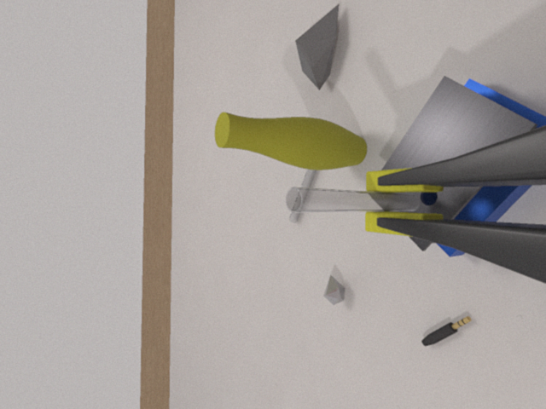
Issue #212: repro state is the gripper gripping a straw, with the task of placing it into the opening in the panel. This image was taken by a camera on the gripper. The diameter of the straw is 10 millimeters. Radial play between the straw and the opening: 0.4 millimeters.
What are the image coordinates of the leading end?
(411, 202)

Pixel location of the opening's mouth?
(428, 196)

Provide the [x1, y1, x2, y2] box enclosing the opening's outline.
[420, 187, 437, 205]

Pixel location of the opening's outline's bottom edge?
(428, 205)

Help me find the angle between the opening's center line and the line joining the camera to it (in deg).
31

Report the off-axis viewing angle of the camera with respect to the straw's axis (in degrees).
28

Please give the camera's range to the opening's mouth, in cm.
20.9 cm

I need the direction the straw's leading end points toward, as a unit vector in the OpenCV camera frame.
[0.77, 0.02, 0.64]

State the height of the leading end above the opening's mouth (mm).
13.4

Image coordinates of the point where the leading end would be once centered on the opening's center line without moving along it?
(415, 195)

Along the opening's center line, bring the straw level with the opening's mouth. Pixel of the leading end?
(424, 202)

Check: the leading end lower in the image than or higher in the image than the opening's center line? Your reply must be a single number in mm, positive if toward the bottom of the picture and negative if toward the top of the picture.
+3.7

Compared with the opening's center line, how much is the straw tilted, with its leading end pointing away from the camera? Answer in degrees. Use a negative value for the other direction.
+5

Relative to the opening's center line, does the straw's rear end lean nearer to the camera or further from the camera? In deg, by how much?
5° nearer

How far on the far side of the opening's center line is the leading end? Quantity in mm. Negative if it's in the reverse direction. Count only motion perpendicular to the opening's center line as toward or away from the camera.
+2.2

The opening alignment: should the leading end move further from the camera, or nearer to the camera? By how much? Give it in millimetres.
2.2 mm nearer
